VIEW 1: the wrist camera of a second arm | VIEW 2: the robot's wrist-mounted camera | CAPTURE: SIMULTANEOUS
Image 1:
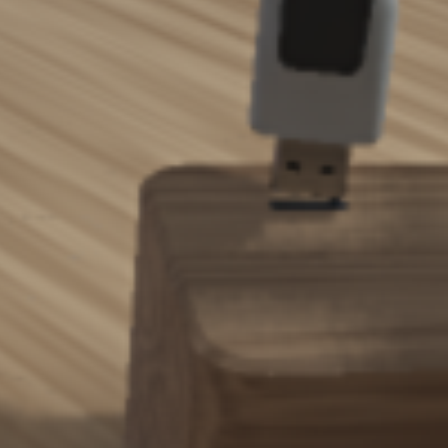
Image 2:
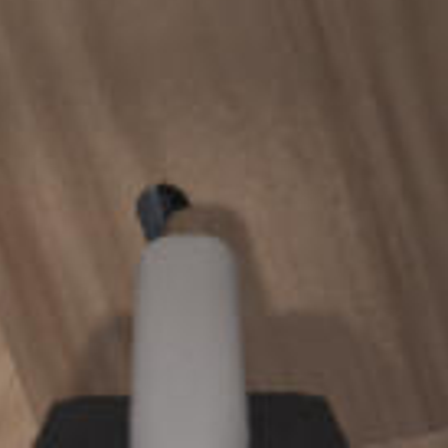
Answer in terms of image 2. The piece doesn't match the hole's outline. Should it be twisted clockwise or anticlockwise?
anticlockwise
